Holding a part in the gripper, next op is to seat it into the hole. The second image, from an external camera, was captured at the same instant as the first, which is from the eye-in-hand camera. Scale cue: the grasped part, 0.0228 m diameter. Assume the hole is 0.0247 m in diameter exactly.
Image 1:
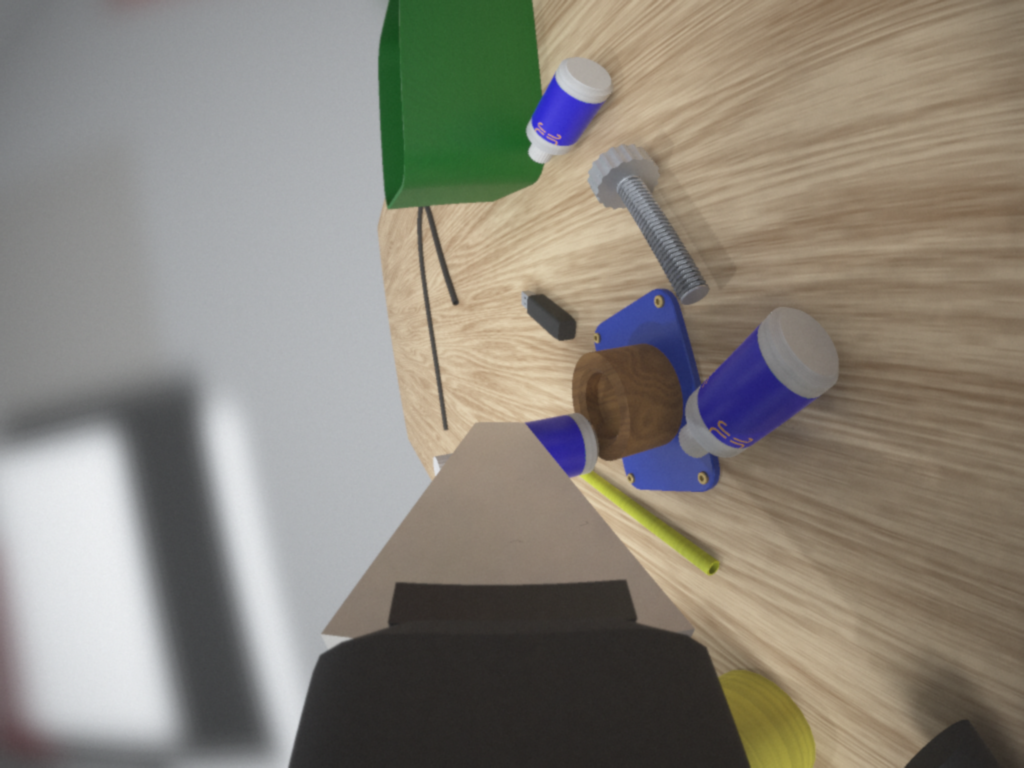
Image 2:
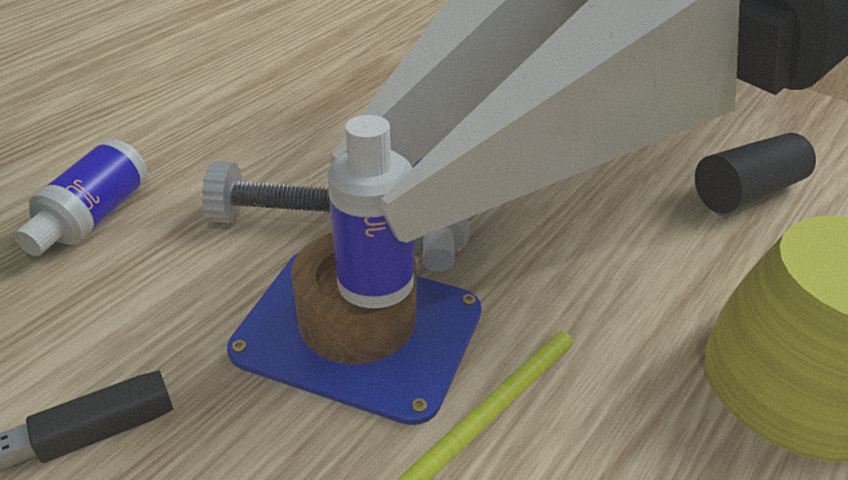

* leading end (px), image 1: [585, 442]
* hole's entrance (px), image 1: [598, 407]
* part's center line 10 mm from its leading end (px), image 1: [561, 447]
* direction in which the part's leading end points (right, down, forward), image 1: [0.92, -0.14, 0.38]
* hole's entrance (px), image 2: [354, 269]
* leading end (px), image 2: [376, 286]
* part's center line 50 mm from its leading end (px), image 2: [368, 144]
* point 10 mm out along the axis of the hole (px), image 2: [352, 245]
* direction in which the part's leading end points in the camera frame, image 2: [0.00, 0.78, 0.63]
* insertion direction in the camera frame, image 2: [-0.01, 0.75, 0.66]
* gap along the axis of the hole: 4.1 mm
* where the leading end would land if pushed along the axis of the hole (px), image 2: [376, 296]
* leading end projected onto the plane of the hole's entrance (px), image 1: [594, 439]
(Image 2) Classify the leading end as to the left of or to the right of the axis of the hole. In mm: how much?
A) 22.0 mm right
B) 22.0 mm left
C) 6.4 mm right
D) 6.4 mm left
C
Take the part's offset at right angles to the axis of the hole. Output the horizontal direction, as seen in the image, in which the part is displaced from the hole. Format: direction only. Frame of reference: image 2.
right
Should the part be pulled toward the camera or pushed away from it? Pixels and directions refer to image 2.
pushed
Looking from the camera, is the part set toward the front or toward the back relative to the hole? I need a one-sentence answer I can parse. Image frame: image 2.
It is set toward the front.
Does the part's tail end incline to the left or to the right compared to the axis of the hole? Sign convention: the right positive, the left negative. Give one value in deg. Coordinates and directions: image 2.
0
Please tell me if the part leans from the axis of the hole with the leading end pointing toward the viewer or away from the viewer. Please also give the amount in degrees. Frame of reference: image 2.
toward, 3°
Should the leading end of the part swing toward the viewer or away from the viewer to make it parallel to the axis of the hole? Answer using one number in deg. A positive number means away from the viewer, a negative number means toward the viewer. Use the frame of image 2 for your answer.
+3
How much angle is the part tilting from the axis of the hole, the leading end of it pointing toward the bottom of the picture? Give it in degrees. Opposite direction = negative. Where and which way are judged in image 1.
+2
